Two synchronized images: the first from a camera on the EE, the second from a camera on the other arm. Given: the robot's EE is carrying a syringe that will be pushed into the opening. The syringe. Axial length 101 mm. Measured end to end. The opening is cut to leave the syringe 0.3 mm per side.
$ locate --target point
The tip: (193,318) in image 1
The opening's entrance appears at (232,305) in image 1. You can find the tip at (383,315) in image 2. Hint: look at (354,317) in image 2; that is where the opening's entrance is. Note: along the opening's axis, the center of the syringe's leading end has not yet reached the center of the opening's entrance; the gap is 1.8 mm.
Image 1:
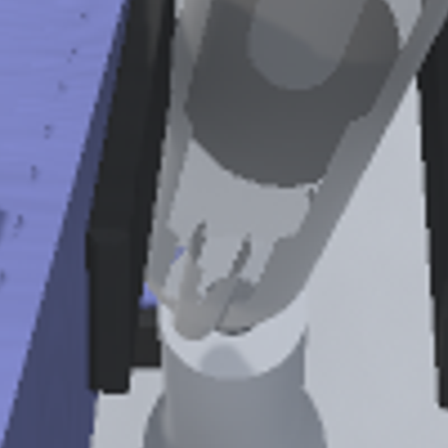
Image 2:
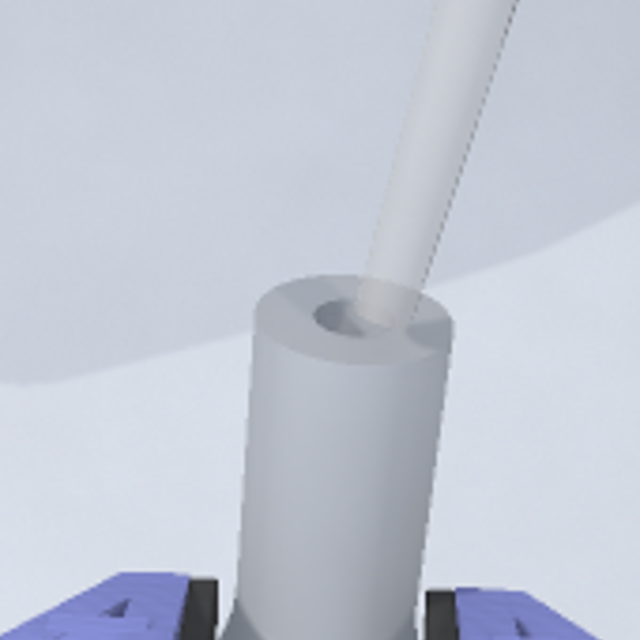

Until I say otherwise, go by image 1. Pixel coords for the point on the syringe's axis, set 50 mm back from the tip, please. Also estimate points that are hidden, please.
(284,71)
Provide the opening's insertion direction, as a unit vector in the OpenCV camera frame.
[-0.01, 0.66, 0.75]
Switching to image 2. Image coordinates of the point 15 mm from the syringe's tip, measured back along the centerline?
(462,47)
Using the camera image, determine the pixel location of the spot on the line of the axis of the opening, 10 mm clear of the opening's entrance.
(371,150)
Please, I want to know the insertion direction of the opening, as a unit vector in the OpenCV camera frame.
[-0.06, 0.87, 0.49]
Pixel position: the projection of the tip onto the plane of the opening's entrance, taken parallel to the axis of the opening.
(380,345)
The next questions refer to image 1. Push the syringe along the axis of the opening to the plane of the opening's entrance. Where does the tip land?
(194,329)
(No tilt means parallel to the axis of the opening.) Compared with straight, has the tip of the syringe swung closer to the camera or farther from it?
farther
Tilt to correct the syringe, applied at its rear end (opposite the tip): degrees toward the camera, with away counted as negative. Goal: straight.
-9°
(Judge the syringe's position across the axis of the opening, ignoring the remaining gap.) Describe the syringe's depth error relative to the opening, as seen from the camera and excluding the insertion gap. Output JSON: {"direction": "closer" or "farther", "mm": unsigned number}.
{"direction": "closer", "mm": 2}
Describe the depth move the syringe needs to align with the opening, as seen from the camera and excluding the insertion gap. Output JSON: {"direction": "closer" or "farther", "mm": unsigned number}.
{"direction": "farther", "mm": 2}
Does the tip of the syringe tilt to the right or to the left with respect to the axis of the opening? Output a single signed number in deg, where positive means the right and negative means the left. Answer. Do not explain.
-6
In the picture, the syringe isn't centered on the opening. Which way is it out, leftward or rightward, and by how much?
Leftward, 3 mm
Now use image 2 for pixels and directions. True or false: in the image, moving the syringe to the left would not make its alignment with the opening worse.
True
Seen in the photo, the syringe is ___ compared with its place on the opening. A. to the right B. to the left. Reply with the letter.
A
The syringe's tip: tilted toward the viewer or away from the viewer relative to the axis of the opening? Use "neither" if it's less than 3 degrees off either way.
toward
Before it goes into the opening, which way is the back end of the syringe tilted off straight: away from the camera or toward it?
The back end is tilted 6° away from the camera.
